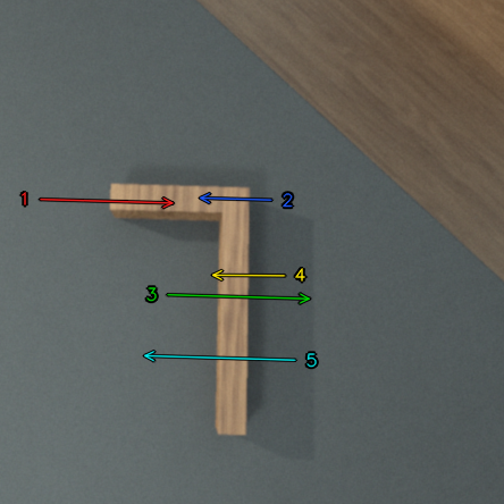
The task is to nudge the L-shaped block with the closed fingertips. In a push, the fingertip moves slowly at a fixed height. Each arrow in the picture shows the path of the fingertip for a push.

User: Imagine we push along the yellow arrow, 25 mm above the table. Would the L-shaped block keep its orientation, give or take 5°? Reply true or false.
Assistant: true
